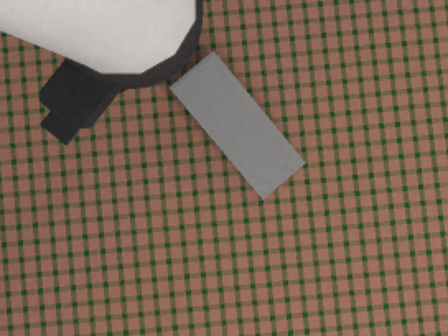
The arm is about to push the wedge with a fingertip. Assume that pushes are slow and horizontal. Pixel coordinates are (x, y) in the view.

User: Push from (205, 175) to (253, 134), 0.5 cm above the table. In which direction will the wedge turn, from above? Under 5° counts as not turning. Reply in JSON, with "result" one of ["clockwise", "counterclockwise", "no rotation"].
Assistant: {"result": "counterclockwise"}
